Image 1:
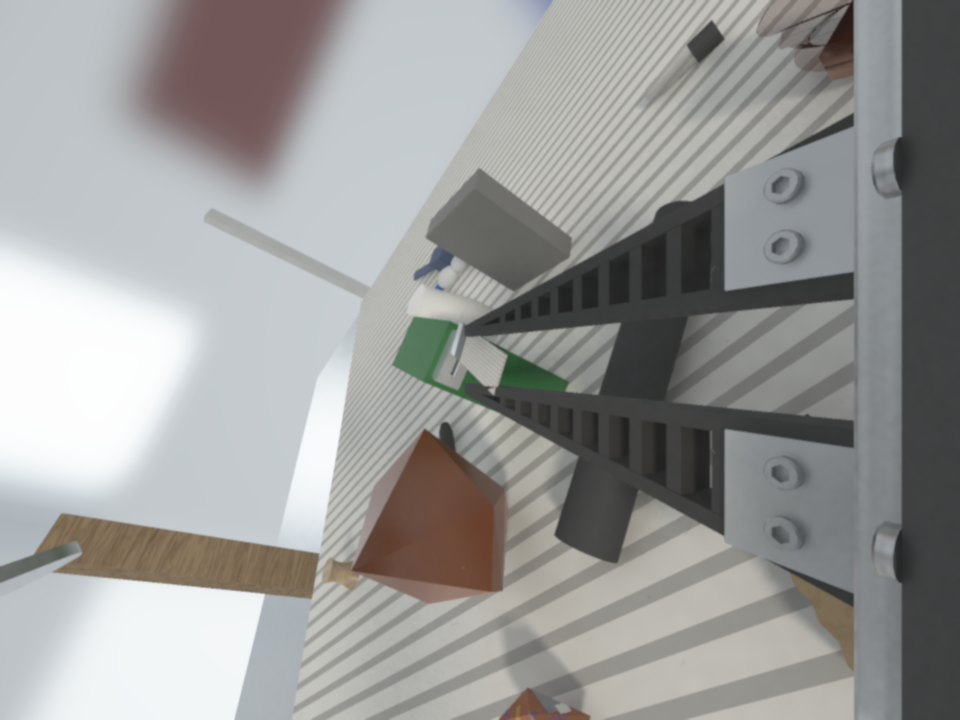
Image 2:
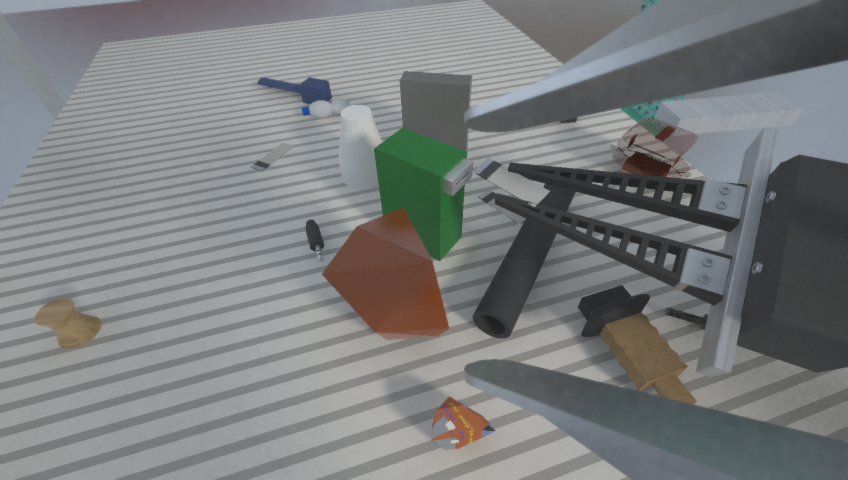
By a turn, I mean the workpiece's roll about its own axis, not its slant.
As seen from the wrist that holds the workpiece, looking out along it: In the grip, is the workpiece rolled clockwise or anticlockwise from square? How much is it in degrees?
10° clockwise
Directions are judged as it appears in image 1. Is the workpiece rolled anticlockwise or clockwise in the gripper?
Clockwise
